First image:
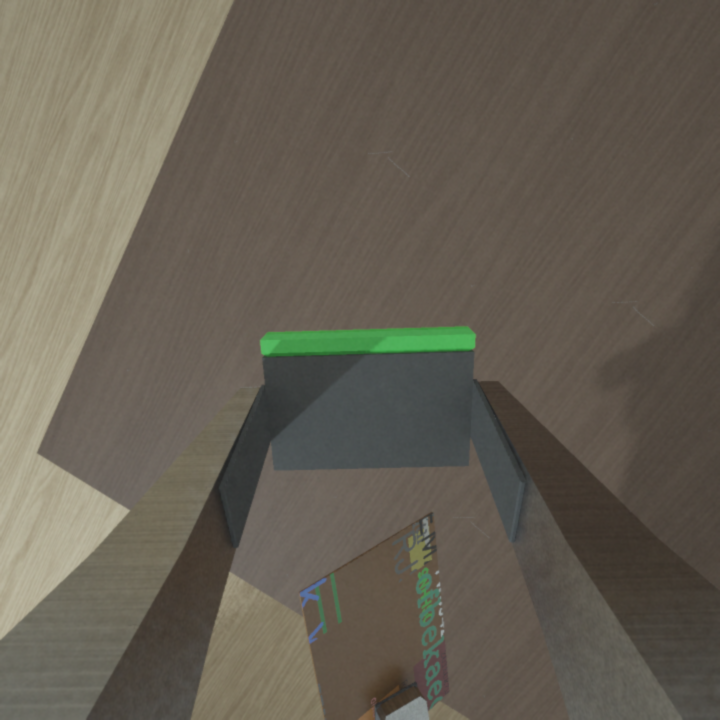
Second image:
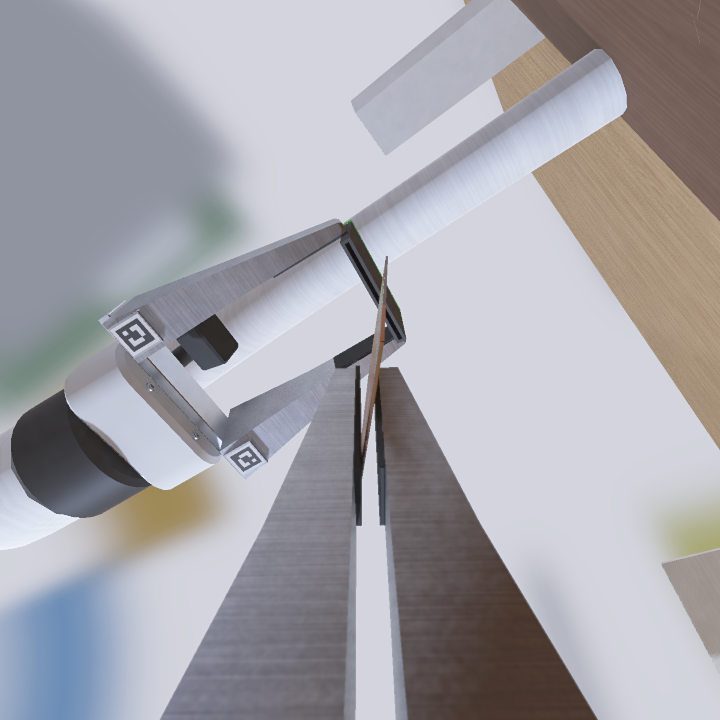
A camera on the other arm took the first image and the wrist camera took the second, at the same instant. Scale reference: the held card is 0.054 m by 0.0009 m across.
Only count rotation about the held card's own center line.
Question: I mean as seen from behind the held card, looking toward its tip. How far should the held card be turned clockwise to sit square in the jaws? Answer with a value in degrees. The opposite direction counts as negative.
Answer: -9
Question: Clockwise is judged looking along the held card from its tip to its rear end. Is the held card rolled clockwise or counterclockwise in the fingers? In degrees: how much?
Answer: Counterclockwise, 9 degrees
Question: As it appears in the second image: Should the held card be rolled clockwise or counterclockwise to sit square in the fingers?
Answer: Counterclockwise
